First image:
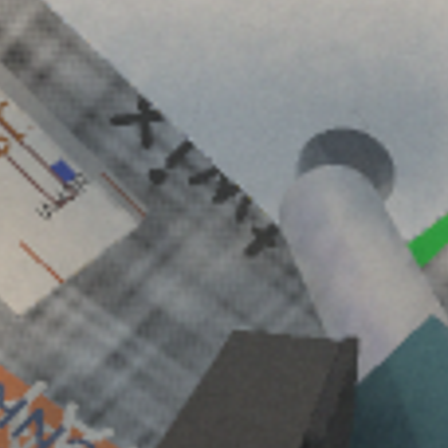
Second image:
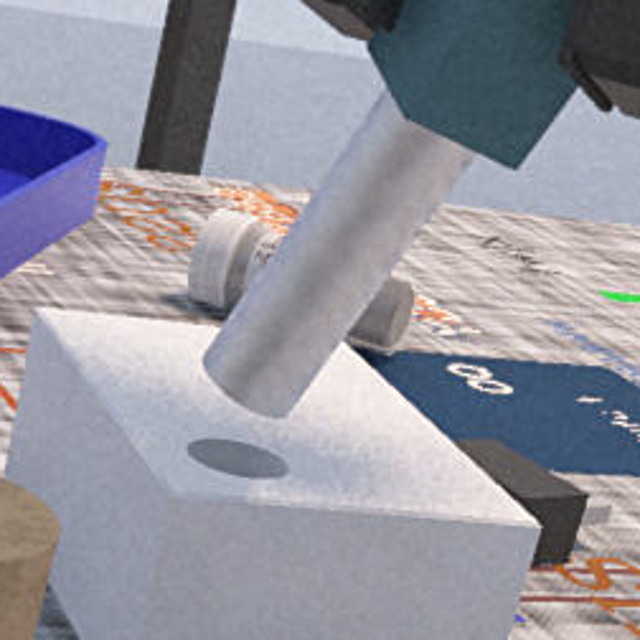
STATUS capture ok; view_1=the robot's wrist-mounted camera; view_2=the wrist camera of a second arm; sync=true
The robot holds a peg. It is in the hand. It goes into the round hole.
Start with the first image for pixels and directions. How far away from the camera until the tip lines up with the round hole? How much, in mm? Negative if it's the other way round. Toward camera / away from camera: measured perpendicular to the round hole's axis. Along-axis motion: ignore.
-0.6
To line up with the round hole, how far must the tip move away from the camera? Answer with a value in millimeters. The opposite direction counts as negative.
-0.6
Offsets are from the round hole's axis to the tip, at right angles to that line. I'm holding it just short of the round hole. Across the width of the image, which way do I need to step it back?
To the right.
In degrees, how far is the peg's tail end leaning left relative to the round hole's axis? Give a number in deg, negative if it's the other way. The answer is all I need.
-21
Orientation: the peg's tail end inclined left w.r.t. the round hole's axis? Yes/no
No
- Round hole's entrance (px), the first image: (346, 173)
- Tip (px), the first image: (328, 210)
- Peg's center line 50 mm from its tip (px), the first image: (441, 436)
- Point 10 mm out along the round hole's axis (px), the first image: (336, 207)
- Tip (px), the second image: (246, 383)
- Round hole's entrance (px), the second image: (237, 458)
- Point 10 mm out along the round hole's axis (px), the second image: (254, 388)
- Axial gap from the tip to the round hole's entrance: 10.4 mm
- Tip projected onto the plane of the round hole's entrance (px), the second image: (229, 456)
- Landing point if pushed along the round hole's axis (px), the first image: (338, 175)
